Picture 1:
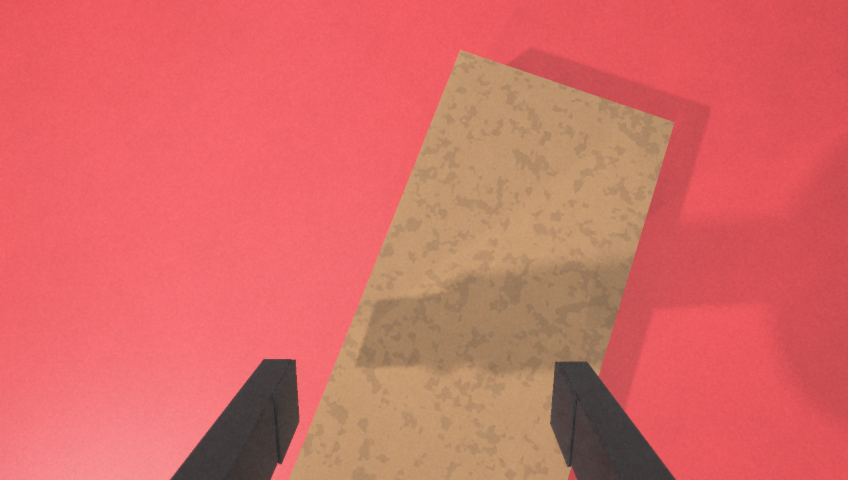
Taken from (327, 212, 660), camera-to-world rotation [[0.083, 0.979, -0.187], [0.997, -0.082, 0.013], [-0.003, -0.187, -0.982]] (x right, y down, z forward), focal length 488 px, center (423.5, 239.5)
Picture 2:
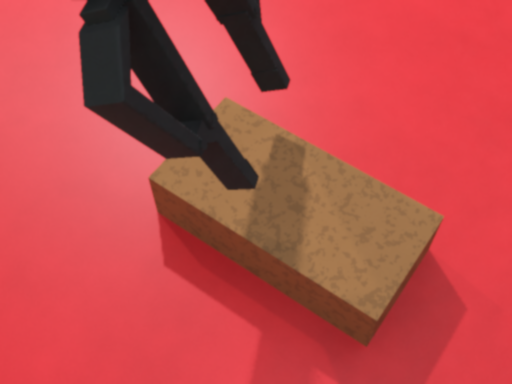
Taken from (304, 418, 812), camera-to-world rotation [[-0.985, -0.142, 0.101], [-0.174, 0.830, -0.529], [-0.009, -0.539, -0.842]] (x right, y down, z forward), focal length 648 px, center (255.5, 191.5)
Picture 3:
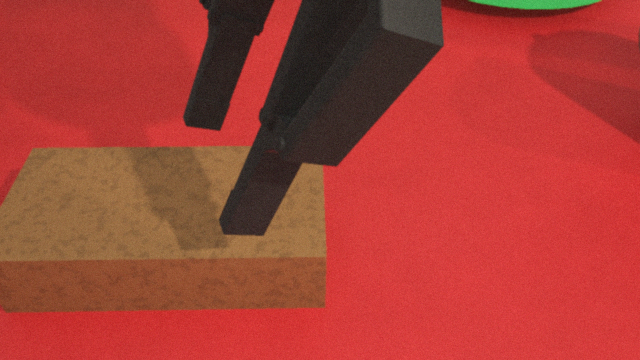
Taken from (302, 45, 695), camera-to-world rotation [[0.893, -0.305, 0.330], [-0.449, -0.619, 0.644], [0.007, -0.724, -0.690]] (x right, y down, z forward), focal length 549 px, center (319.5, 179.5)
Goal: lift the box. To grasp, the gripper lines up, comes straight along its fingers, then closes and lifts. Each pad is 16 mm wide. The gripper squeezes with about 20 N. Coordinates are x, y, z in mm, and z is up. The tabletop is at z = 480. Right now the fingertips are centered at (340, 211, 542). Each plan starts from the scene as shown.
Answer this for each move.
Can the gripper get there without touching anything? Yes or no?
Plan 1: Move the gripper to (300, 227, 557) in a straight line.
Yes
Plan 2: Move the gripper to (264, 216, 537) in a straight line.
Yes
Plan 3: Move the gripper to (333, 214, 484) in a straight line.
No
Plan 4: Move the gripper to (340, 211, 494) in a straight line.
No
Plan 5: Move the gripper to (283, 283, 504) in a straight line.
No
